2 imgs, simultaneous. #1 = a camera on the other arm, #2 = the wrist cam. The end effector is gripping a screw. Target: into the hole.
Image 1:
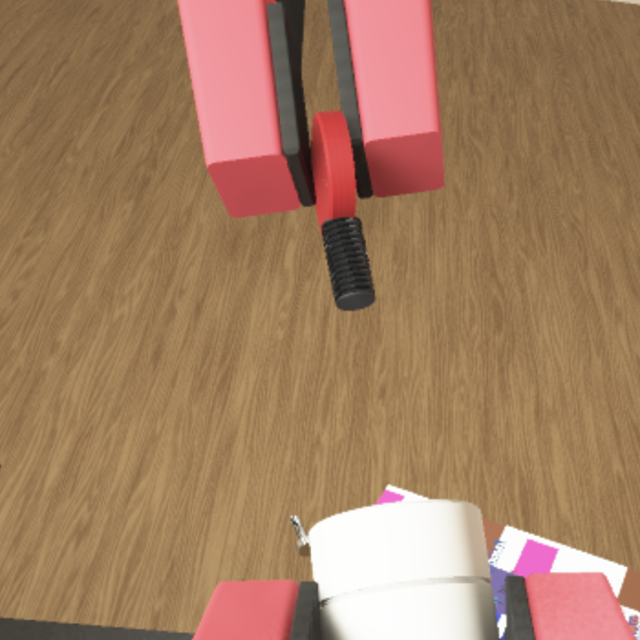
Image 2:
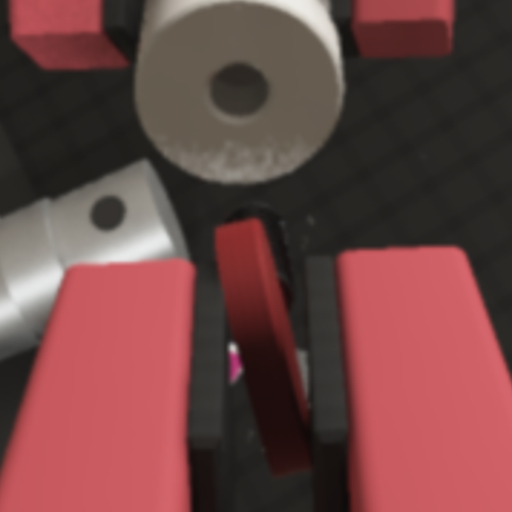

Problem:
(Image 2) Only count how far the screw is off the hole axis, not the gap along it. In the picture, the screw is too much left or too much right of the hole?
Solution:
Too much right
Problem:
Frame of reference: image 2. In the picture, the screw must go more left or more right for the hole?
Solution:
More left
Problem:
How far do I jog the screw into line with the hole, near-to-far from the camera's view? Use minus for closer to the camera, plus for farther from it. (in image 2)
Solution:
+1 mm
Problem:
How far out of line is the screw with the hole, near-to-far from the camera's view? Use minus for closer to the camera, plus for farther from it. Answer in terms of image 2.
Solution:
-1 mm
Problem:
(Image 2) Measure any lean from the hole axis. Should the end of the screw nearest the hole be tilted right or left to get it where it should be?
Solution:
right
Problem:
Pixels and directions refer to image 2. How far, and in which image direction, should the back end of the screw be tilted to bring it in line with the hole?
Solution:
3° to the left
